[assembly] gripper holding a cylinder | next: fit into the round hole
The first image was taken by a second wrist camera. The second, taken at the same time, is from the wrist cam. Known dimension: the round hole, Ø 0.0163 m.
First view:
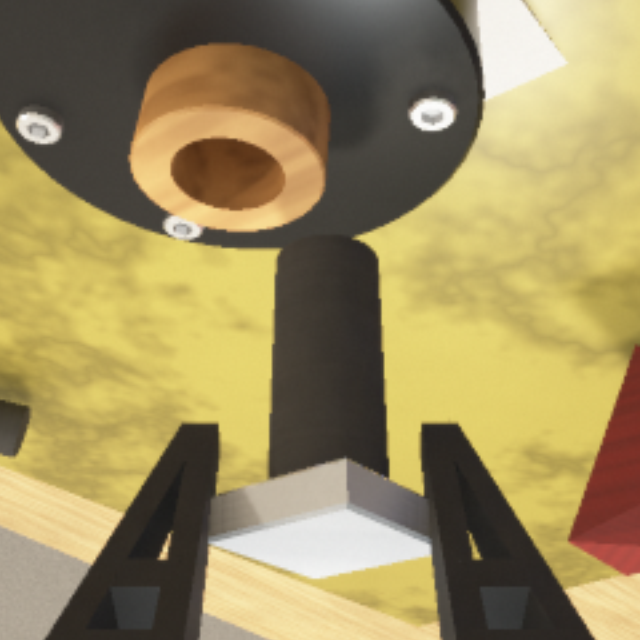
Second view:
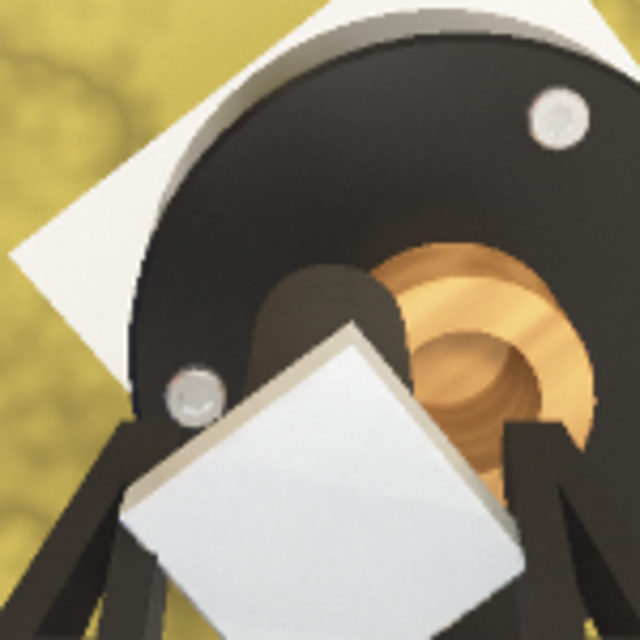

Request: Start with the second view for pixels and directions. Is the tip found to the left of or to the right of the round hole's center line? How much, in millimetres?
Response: Left, 11.6 mm
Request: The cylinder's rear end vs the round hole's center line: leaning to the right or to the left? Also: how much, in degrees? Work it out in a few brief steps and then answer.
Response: Tip at (330, 337)
30 mm back along its center line: (327, 481)
If it were straight, that would be at (349, 480)
The difference has a component of 22.1 px to the left
At about 13.03 px/mm, that's 22.1 / 13.03 = 1.7 mm
Its rear end leans asin(1.7 / 30) = 3° that way, so its tip points to the right
=> Left, 3 deg
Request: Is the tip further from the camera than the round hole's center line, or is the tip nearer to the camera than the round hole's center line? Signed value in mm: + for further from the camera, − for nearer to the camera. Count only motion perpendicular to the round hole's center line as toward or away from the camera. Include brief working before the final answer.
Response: The second view: tip at (330, 337), round hole at (465, 404)
The first view: tip at (327, 263), round hole at (227, 175)
Let g be the gap along the axis, d the offset away from the second view's camera, and s the offset to the right in the second view
s ≈ -11.6 mm
In the second view it looks -10.3 mm out along the axis: 0.42 g + 0.9 d + 0.08 s = -10.3
In the first view it looks 10.4 mm out along the axis: 0.79 g - 0.56 d + 0.25 s = 10.4
Solving: g = 7.1 mm, d = -13.7 mm
=> -13.7
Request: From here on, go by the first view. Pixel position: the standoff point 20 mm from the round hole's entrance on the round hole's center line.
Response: (208, 298)
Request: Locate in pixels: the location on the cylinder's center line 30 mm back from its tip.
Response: (328, 467)
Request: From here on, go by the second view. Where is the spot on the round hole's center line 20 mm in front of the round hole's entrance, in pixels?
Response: (497, 495)
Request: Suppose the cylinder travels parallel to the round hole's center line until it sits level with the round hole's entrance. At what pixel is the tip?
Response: (327, 311)
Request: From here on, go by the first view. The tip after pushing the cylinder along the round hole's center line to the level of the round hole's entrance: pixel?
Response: (329, 223)
